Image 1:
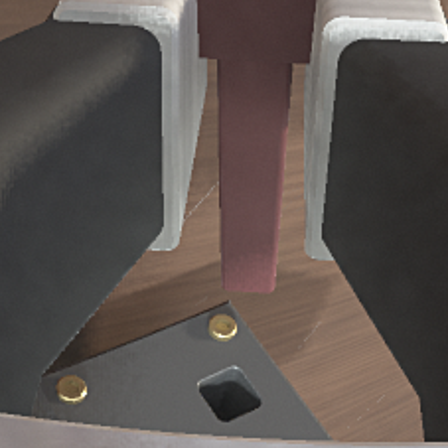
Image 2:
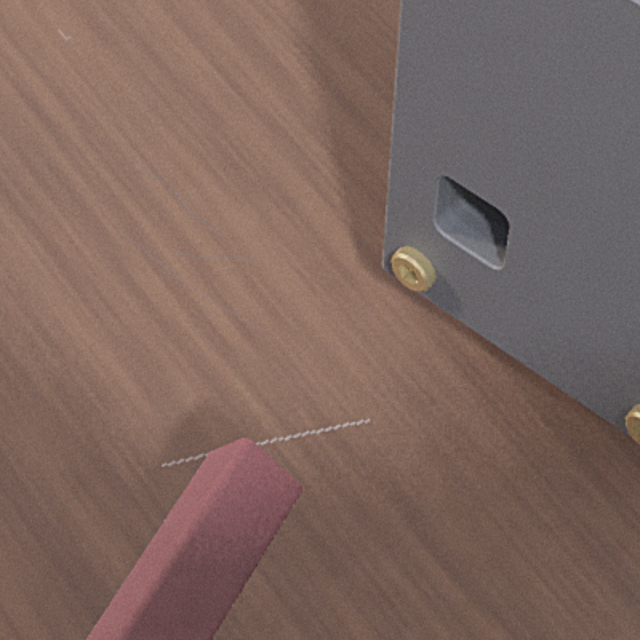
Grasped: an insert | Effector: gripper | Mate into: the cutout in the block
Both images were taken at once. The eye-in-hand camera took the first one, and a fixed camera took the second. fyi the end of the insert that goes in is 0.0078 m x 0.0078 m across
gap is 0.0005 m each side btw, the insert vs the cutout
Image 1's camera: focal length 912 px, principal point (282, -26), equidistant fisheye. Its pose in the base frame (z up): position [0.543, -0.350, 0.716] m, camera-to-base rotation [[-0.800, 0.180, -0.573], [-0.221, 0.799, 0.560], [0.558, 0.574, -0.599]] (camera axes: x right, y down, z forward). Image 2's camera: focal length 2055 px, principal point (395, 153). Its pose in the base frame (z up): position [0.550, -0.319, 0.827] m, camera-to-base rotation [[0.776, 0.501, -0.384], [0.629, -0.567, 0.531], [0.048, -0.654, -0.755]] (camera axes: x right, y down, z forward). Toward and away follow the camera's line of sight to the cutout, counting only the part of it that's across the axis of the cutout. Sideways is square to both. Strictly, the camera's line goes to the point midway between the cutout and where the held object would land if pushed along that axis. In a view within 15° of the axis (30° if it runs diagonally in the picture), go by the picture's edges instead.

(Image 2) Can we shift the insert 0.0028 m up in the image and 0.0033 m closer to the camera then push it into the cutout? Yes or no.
No. Swing the insert's tail end 12 degrees up in the image and 6 degrees farther from the camera, pivoting on its tip. Roll it 36 degrees counterclockwise, as seen from its tail end. Then make that move, and guide it straight in.

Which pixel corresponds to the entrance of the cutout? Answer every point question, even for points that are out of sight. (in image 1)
(229, 393)

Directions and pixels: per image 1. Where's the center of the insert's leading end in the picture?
(249, 268)

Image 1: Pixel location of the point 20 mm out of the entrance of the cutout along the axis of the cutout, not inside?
(252, 336)

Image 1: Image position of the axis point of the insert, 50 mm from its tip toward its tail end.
(256, 42)

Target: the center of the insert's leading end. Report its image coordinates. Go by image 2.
(255, 472)

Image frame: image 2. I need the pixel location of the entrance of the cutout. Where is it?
(470, 223)

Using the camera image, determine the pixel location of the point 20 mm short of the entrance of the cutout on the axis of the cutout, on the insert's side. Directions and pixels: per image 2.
(344, 344)

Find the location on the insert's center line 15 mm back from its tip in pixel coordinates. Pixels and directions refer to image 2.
(175, 597)

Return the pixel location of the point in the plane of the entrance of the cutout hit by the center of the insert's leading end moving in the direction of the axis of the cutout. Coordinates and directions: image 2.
(477, 255)

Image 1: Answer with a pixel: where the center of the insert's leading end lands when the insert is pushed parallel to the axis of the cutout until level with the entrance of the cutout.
(211, 378)
